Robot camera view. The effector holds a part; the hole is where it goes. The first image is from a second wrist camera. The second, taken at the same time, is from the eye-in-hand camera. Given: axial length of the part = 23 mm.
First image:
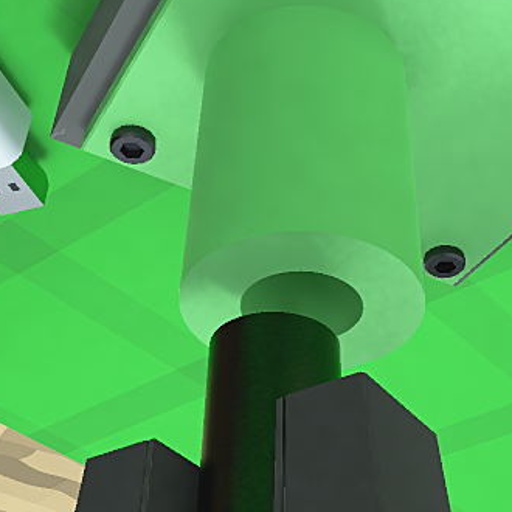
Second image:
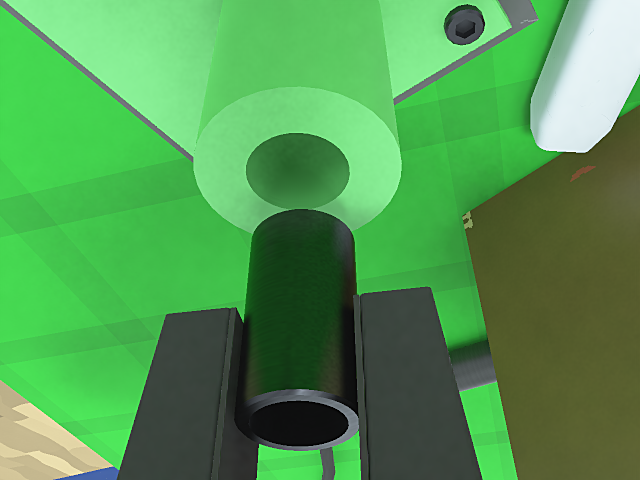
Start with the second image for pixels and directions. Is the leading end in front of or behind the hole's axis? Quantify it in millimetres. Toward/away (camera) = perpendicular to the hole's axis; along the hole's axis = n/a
behind, 4.6 mm

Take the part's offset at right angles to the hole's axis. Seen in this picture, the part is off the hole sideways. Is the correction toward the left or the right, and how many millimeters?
Toward the left, 0.8 mm

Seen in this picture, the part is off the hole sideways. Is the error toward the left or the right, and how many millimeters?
Toward the right, 0.8 mm

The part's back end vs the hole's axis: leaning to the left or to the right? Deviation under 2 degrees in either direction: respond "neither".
neither
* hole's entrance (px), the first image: (301, 308)
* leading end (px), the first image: (274, 348)
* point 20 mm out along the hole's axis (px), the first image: (298, 501)
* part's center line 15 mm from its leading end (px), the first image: (270, 507)
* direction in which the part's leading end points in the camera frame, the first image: [0.02, -0.72, 0.69]
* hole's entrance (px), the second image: (297, 173)
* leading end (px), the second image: (303, 245)
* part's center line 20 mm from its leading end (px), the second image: (299, 400)
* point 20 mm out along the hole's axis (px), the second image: (294, 311)
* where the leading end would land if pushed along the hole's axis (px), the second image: (303, 201)
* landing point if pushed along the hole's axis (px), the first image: (277, 283)
